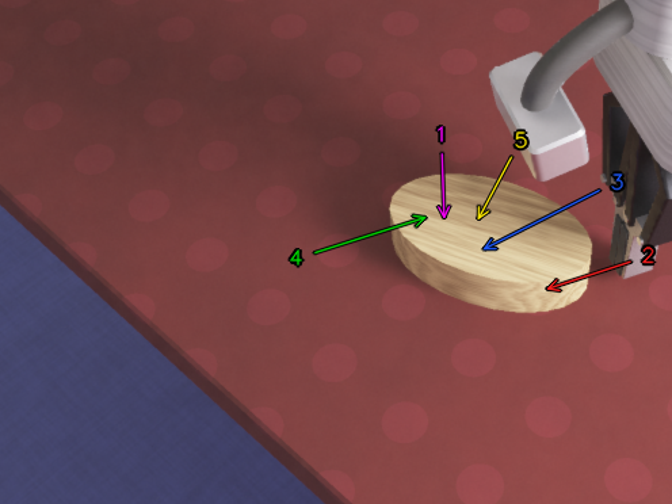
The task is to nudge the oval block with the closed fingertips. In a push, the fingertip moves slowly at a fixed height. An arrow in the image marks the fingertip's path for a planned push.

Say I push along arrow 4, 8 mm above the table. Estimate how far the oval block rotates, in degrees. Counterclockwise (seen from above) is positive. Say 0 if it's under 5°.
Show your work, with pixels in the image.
The push goes from (314, 252) to (424, 217).
In the image, it goes mostly right.
The center of mass is at (489, 242). Projected to the push's height, it's at (489, 248).
The push's line passes above the center of mass.
Pushing right, above the center of mass, turns it clockwise.
Answer: -16
